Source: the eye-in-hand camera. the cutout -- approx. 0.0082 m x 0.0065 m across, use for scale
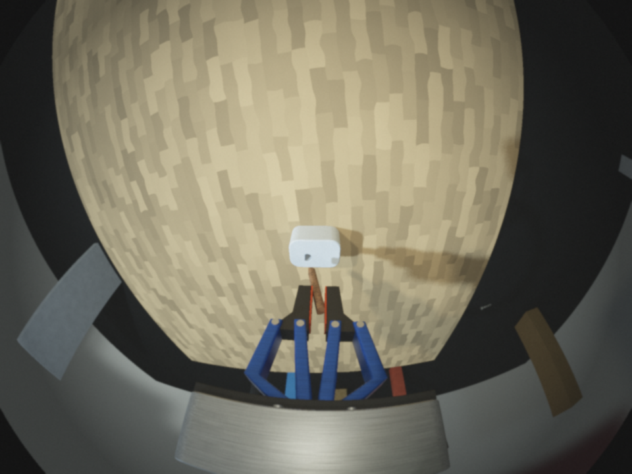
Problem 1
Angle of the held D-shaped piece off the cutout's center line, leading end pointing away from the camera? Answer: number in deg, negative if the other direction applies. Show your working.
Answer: Leading end at (310, 270)
30 mm back along its center line: (316, 296)
If it were straight, that would be at (308, 298)
The difference has a component of 2.5 px closer to the camera
At about 0.9 px/mm, that's 2.5 / 0.9 = 2.8 mm
Its back end leans asin(2.8 / 30) = 5° that way, so its leading end points farther from the camera
So: 5
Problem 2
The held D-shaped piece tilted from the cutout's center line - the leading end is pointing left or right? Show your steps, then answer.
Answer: Leading end at (310, 270)
30 mm back along its center line: (316, 296)
If it were straight, that would be at (308, 298)
The difference has a component of 7.7 px right
At about 1.39 px/mm, that's 7.7 / 1.39 = 5.5 mm
Its back end leans asin(5.5 / 30) = 11° that way, so its leading end points left
So: Left
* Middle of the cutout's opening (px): (307, 257)
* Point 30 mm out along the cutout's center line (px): (305, 281)
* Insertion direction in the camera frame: [0.03, -0.55, 0.83]
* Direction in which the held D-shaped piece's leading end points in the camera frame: [-0.16, -0.48, 0.86]
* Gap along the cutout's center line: 18.8 mm
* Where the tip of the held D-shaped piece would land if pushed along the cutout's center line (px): (311, 256)
